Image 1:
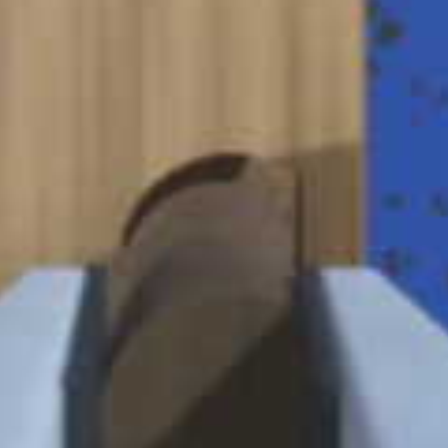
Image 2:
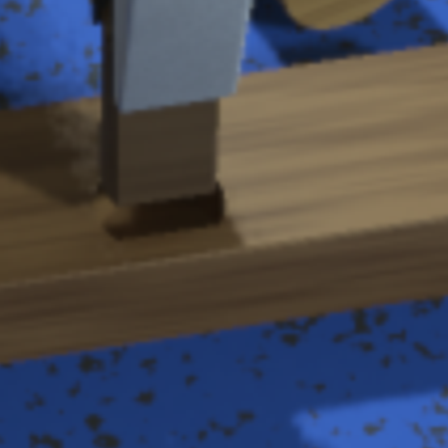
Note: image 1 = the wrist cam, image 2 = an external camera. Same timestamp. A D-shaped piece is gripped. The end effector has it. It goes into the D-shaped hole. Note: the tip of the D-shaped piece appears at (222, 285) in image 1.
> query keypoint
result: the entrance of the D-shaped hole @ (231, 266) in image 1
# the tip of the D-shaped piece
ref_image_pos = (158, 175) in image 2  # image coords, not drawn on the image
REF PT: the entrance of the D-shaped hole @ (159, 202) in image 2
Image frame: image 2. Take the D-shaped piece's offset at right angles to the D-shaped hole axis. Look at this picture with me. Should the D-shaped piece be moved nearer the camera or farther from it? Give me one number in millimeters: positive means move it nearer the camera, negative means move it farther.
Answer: +0.8 mm
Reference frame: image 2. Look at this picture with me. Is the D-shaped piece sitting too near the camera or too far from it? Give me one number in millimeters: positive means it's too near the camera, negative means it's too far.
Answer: -0.8 mm
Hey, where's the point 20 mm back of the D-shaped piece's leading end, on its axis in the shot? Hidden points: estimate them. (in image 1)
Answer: (226, 368)
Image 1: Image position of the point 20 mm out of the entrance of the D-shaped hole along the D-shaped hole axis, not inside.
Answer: (236, 344)
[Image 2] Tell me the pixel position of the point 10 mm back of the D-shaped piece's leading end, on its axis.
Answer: (159, 127)
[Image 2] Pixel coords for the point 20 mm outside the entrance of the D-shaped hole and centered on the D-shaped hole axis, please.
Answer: (162, 105)
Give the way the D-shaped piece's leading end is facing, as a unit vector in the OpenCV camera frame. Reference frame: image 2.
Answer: [0.04, 0.56, 0.82]
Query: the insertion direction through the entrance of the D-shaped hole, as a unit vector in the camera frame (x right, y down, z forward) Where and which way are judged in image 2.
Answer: [0.04, 0.57, 0.82]
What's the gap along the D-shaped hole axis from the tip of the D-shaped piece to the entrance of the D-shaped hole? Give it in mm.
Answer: 4.9 mm
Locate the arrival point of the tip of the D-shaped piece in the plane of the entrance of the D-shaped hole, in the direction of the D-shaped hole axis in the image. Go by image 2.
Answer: (157, 198)
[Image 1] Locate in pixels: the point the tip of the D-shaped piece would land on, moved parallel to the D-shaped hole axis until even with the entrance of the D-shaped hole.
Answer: (222, 268)
